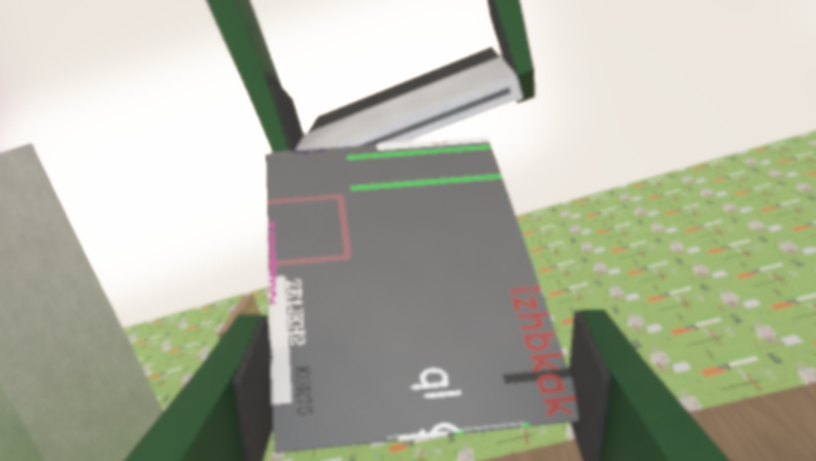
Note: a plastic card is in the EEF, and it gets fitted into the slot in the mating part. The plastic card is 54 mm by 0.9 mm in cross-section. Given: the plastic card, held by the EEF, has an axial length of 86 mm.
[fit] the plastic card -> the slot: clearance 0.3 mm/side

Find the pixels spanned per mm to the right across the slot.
4.1

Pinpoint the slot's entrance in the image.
(401, 132)

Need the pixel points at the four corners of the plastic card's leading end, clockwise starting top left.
(269, 151), (482, 135), (482, 138), (270, 155)

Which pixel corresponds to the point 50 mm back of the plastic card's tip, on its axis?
(404, 290)

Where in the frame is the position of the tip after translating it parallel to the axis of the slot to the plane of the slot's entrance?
(378, 141)

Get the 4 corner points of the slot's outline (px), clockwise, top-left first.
(300, 167), (506, 87), (508, 94), (303, 173)

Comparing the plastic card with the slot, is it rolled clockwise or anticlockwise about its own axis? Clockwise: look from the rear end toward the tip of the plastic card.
clockwise

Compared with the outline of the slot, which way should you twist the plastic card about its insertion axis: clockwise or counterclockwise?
Twist it counterclockwise.

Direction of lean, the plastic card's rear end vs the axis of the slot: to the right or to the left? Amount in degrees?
right, 8.3°

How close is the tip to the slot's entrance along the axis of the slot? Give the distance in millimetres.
Can't tell exactly from nearly end-on: probably 0 to 7 mm. A look from the side would settle it.

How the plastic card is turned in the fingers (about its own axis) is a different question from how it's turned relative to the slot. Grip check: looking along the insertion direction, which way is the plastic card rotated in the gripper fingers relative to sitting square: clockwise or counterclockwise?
Clockwise

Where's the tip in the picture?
(377, 145)

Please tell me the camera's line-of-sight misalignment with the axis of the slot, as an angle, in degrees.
11.0°

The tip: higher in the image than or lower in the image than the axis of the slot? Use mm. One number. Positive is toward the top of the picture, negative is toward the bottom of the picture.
-2.3

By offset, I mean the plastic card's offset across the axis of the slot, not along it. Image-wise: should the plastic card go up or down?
Up

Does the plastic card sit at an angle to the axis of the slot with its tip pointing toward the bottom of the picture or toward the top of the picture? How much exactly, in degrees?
up, 21.8°

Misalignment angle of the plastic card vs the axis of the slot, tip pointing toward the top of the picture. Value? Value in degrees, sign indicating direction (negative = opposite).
21.8

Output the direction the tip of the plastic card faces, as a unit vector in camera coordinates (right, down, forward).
[-0.12, -0.78, 0.61]

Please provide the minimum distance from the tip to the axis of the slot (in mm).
6.2 mm
